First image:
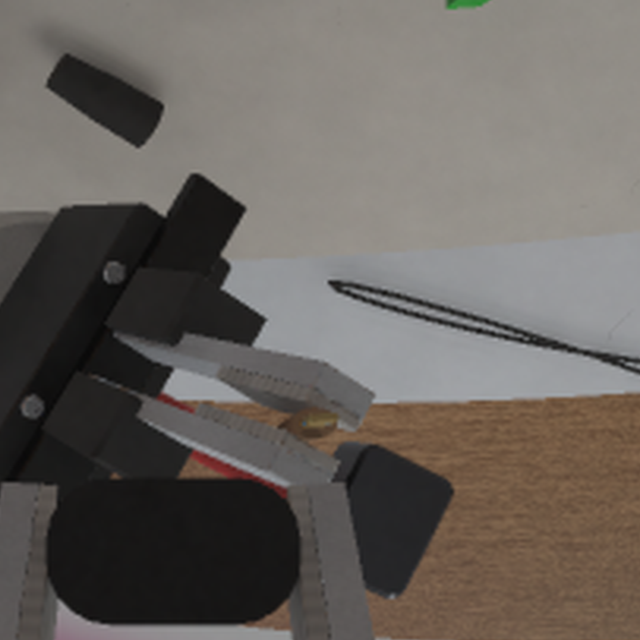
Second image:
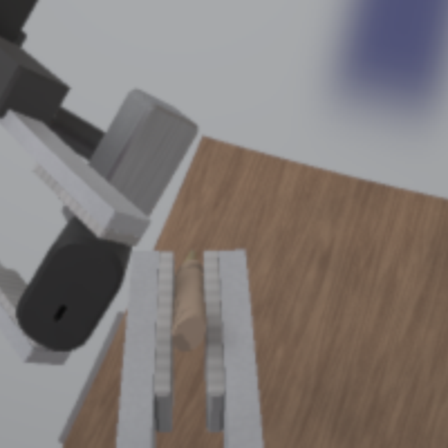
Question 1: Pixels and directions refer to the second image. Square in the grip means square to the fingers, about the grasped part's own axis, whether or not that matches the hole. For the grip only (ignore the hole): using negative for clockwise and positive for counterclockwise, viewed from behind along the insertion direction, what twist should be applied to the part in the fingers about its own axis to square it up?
29°

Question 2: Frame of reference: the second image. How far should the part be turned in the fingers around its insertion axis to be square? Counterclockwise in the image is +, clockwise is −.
29°

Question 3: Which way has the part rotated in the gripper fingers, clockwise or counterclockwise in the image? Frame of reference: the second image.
Clockwise

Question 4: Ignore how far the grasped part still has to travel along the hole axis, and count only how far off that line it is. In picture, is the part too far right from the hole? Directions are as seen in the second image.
Yes

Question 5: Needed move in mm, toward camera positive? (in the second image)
-18.6 mm
